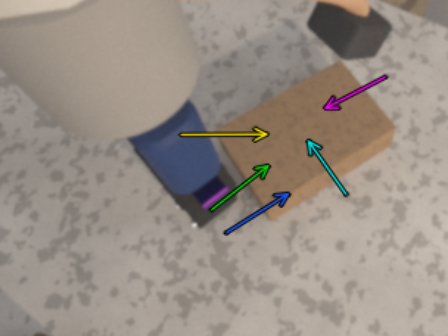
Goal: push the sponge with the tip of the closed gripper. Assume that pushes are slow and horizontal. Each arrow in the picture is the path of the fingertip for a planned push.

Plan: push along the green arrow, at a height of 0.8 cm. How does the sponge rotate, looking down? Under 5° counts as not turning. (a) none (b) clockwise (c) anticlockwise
a
